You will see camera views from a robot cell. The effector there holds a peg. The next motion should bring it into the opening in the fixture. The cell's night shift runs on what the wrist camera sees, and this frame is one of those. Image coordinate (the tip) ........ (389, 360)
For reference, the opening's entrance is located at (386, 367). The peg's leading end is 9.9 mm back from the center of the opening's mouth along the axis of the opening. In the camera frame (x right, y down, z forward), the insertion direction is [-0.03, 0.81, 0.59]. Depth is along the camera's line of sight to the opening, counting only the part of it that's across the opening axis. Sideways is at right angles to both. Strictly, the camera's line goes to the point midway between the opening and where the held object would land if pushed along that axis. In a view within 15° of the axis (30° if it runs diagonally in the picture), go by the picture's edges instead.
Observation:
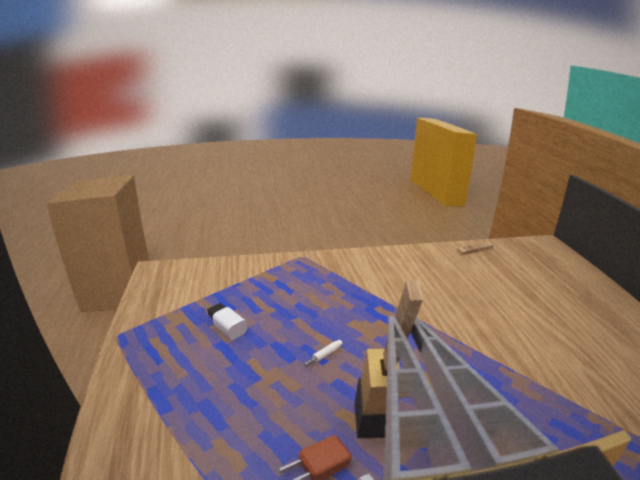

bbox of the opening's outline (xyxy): [379, 358, 393, 375]
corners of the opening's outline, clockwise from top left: (379, 359), (390, 358), (393, 375), (381, 375)
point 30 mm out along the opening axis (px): (394, 340)
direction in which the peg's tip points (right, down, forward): [-0.02, 0.73, 0.69]
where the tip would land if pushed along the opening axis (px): (386, 369)
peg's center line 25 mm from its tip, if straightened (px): (395, 337)
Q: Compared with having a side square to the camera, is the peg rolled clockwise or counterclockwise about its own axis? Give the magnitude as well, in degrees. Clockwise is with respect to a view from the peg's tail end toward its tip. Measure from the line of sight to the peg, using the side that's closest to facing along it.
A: counterclockwise, 25°
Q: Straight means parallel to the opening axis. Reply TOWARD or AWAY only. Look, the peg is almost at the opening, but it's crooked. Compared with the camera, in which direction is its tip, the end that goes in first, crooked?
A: AWAY
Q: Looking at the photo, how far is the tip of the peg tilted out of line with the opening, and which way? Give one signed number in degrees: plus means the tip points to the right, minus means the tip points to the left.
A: -2°
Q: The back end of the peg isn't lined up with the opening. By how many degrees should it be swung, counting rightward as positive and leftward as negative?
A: -2°
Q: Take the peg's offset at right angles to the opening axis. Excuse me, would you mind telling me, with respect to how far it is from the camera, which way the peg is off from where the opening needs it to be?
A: Too near the camera
